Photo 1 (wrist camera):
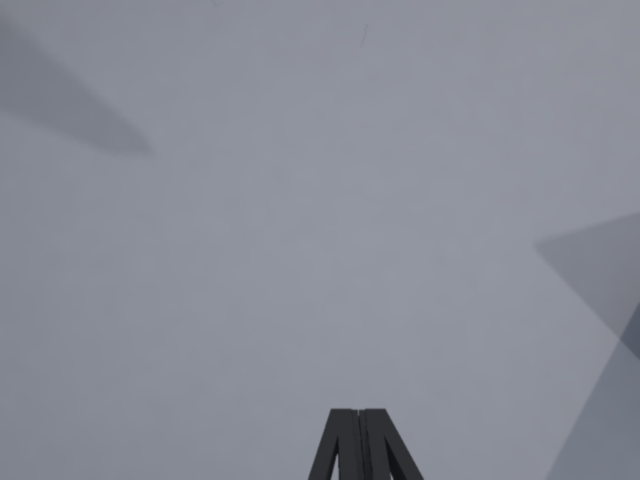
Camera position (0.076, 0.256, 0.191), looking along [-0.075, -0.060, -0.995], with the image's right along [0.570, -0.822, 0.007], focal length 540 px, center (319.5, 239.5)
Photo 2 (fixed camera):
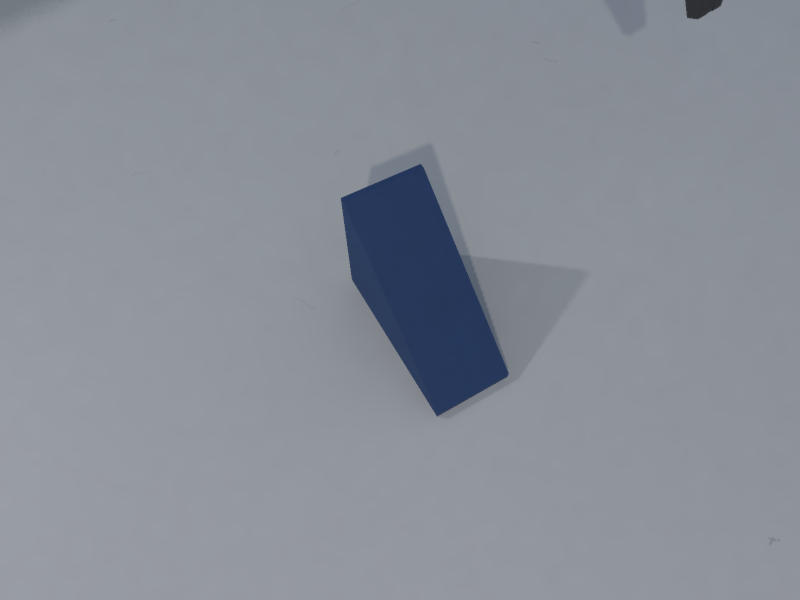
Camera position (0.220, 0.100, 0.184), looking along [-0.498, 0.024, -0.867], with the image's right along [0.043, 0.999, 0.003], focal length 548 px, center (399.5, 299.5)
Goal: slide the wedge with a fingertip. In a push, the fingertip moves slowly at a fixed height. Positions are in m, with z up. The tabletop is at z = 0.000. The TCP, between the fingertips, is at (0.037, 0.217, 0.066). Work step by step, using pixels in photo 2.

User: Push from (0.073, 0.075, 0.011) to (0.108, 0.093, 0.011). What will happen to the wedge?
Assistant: Center of mass: (414, 283)
Path: (321, 201) to (366, 272)
Looking along the push, its line passes 0.011 m right of the center of mass.
Pushing on the right turns it counterclockwise.
Answer: It slides, and turns counterclockwise by about 10° (seen from above).
